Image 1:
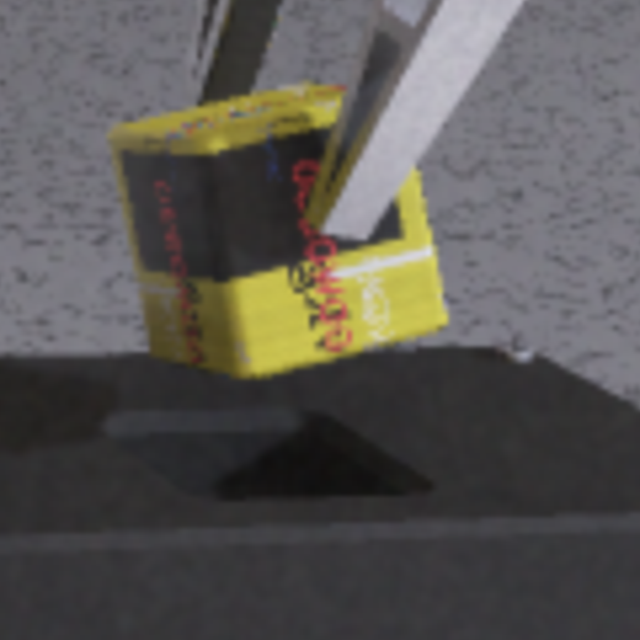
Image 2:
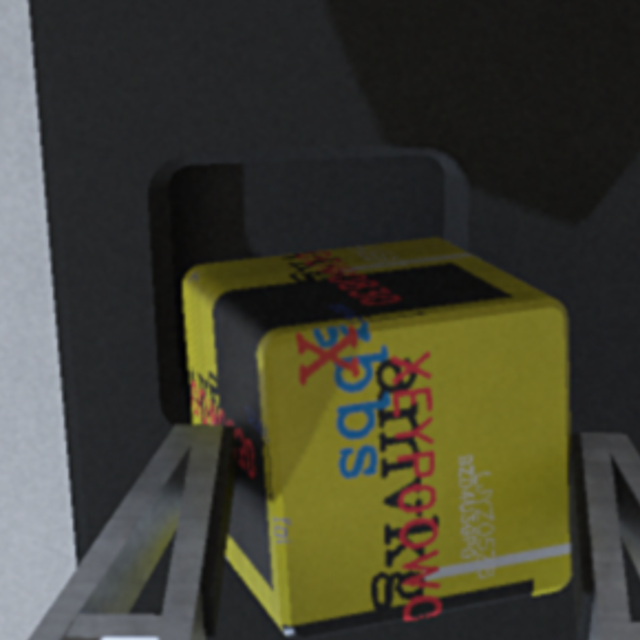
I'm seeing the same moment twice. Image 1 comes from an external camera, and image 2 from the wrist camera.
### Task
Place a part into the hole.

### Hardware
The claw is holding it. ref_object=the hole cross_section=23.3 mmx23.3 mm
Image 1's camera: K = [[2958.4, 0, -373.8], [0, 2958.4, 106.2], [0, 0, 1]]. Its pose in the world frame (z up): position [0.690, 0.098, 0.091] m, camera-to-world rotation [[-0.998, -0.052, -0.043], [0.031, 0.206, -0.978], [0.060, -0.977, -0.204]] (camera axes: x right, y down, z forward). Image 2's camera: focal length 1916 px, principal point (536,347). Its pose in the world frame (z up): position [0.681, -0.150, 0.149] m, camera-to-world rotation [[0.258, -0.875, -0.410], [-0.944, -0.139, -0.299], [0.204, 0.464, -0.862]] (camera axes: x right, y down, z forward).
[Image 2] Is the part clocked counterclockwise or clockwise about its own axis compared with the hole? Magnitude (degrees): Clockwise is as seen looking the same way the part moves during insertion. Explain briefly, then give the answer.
Across its leading end, its midline runs from (197,402) to (448,365)
Matched to the hole, that would run from (197,402) to (448,365)
So it's rolled about 0°
Final answer: 0°

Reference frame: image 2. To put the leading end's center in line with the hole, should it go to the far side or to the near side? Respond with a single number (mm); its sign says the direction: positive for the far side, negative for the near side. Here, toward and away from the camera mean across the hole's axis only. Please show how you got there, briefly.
Image 2: leading end at (326,383), hole at (312,293)
Image 1: leading end at (296,344), hole at (259,451)
Let g be the gap along the axis, d the offset away from image 2's camera, and s the offset to the right in image 2
s ≈ -0.6 mm
In image 2 it looks 7.4 mm out along the axis: 0.45 g + 0.89 d = 7.4
In image 1 it looks 10.9 mm out along the axis: 0.96 g + 0.19 d + 0.23 s = 10.9
Solving: g = 10.9 mm, d = 2.8 mm
Final answer: -2.8

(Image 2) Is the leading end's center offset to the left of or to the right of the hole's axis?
Left

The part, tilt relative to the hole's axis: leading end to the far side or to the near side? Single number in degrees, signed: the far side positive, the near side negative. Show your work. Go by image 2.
Leading end at (326,383)
20 mm back along its center line: (409,454)
If it were straight, that would be at (356,516)
The difference has a component of 40.7 px to the near side
At about 11.61 px/mm, that's 40.7 / 11.61 = 3.5 mm
Its rear end leans asin(3.5 / 20) = 10° that way, so its leading end points to the far side
Final answer: 10

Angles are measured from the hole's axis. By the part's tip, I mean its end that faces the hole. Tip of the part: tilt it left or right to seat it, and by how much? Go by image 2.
Right by 14°

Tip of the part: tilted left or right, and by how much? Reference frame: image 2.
Left by 14°
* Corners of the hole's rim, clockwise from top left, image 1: (103,418), (310,412), (423,487), (203,494)
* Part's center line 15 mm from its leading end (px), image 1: (268,196)
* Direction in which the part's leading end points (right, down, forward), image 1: [0.20, 0.98, 0.06]
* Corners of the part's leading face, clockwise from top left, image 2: (187,271), (443,241), (453,486), (207,528)
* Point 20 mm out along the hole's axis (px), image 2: (339,408)
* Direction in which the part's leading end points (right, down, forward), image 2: [-0.40, -0.24, 0.88]
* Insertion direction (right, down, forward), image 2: [-0.20, -0.46, 0.86]
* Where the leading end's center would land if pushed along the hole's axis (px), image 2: (311,322)
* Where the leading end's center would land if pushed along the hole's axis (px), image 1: (284,451)
